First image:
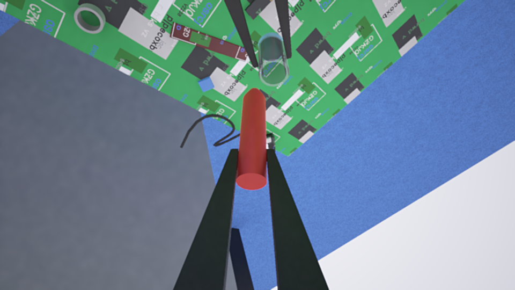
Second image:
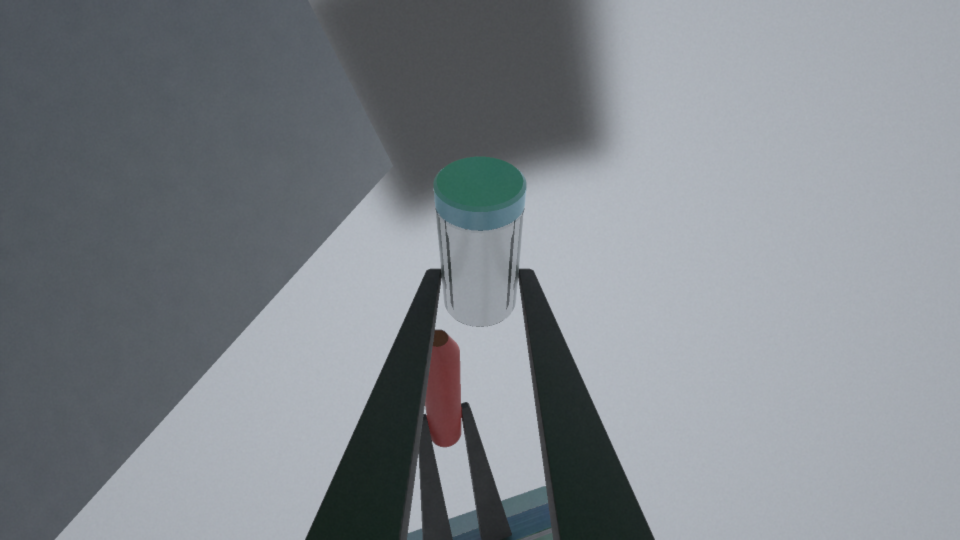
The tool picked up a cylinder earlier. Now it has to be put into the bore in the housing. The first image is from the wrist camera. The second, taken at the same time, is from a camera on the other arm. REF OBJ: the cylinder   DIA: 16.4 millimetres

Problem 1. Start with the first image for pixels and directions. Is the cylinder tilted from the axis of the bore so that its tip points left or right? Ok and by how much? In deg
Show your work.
Tip at (254,92)
50 mm back along its center line: (252,140)
If it were straight, that would be at (254,141)
The difference has a component of 1.7 px left
At about 1.63 px/mm, that's 1.7 / 1.63 = 1.0 mm
Its back end leans asin(1.0 / 50) = 1° that way, so its tip points right
Answer: 1° right
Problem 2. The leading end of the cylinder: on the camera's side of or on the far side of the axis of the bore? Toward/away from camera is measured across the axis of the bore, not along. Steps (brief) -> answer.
The first image: tip at (254,92), bore at (273,73)
The second image: tip at (437,337), bore at (479,298)
Let g be the gap along the axis, d the offset away from the first image's camera, and s the offset to the right in the first image
s ≈ -15.8 mm
In the first image it looks 11.5 mm out along the axis: 0.53 g + 0.85 d + 0.06 s = 11.5
In the second image it looks 14.7 mm out along the axis: 0.65 g - 0.74 d - 0.17 s = 14.7
Solving: g = 20.6 mm, d = 1.8 mm
Answer: far side
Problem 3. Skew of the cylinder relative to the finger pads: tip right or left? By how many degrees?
1° right
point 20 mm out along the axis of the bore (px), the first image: (275,88)
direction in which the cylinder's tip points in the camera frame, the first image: [0.01, -0.75, 0.67]
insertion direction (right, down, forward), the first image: [-0.01, -0.75, 0.66]
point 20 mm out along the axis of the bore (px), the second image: (479,333)
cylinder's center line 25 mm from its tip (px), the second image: (440,373)
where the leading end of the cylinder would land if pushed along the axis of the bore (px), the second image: (433,302)
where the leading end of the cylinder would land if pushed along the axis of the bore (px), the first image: (254,76)
